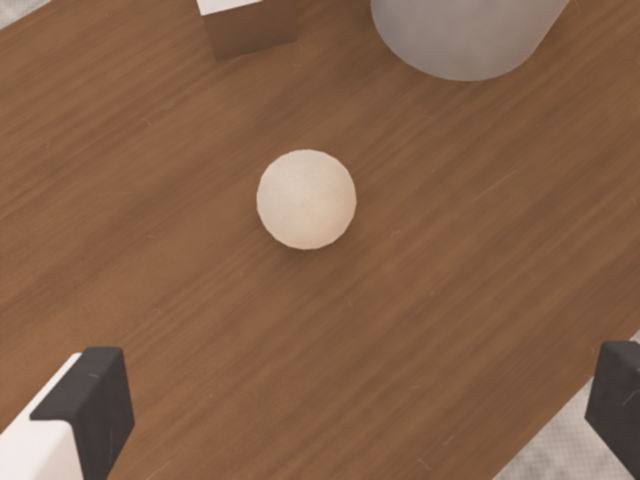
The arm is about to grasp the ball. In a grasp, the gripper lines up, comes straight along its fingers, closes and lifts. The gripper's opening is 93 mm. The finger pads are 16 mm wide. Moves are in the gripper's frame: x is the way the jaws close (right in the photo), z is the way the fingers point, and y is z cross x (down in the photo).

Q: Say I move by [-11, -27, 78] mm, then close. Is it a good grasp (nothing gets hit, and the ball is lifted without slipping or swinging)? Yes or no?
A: Yes
